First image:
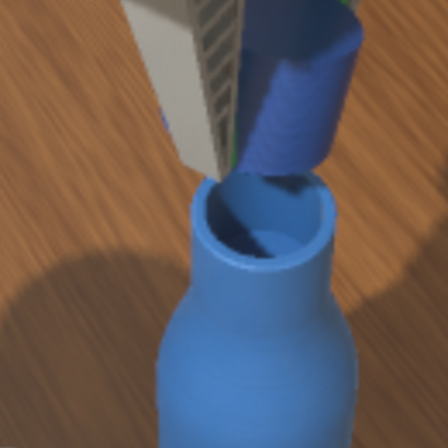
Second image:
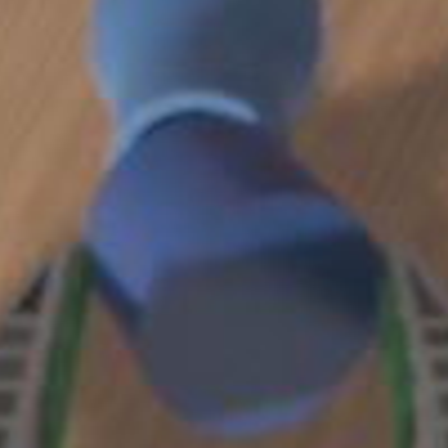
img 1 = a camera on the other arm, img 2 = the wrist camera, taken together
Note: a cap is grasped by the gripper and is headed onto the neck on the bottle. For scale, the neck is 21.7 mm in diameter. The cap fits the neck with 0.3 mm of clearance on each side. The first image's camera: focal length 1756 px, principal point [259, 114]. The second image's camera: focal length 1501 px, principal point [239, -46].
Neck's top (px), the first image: [264, 209]
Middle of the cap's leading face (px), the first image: [246, 127]
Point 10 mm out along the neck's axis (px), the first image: [265, 167]
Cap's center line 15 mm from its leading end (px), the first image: [269, 36]
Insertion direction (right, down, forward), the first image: [-0.02, 0.65, 0.76]
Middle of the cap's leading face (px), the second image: [195, 224]
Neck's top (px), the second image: [198, 178]
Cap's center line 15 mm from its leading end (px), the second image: [250, 297]
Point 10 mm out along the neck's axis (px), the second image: [196, 221]
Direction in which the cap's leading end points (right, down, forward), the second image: [-0.38, -0.30, 0.88]
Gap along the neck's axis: 16.7 mm
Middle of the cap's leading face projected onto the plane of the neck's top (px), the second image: [198, 151]
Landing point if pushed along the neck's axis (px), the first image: [244, 199]
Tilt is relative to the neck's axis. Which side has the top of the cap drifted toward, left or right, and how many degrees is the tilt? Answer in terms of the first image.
Right, 11°
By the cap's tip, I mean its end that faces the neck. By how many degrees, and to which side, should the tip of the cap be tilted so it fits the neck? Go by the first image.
11° to the right
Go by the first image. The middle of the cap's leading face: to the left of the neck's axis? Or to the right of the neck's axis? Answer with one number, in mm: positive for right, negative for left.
-2.9
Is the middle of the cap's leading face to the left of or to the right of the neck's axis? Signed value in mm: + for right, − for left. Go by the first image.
-2.9
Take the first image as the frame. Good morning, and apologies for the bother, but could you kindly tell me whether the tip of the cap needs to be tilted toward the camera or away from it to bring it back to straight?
Away
